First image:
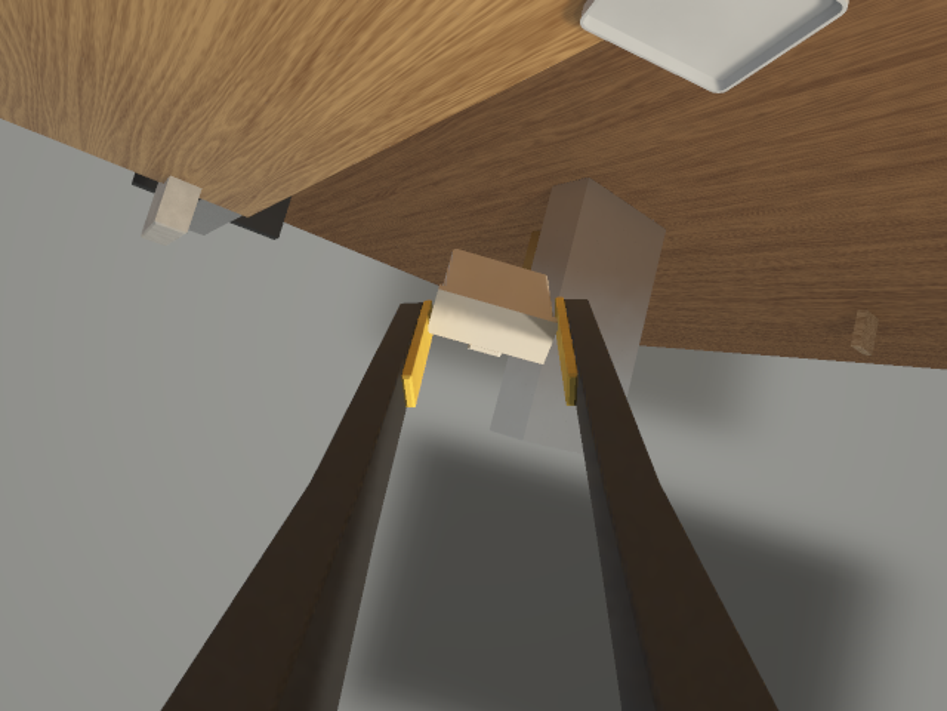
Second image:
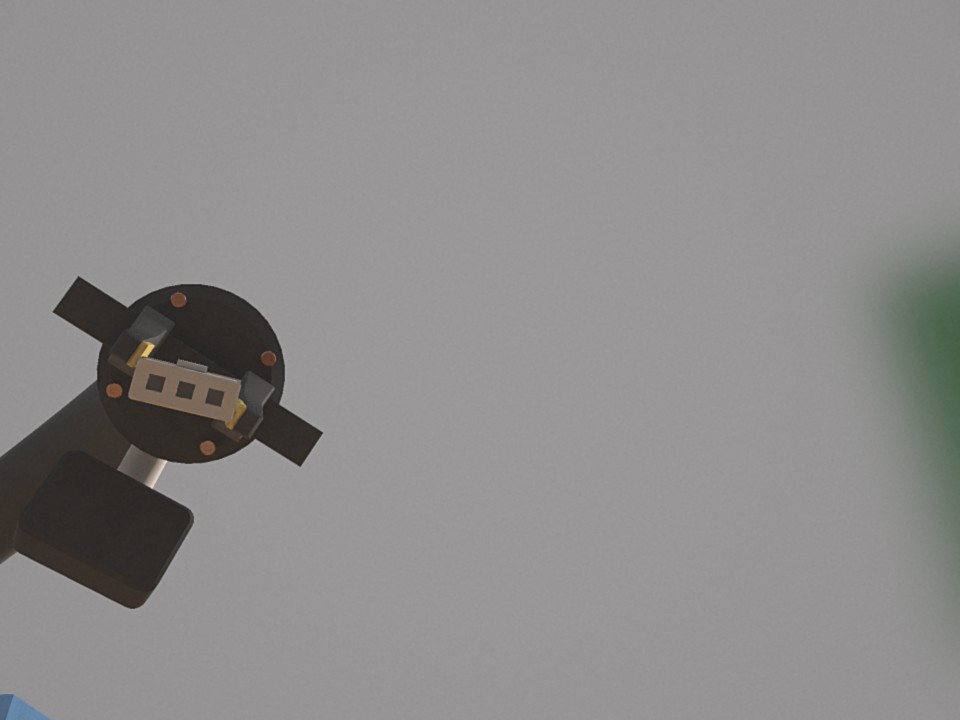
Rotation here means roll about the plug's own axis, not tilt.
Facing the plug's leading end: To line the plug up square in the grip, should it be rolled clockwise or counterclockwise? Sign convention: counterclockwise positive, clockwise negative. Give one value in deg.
-19
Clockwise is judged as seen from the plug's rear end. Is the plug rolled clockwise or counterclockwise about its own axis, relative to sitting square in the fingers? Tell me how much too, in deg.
19 degrees clockwise
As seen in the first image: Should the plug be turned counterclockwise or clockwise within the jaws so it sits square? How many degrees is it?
19 degrees counterclockwise
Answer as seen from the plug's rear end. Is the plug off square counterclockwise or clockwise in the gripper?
Clockwise
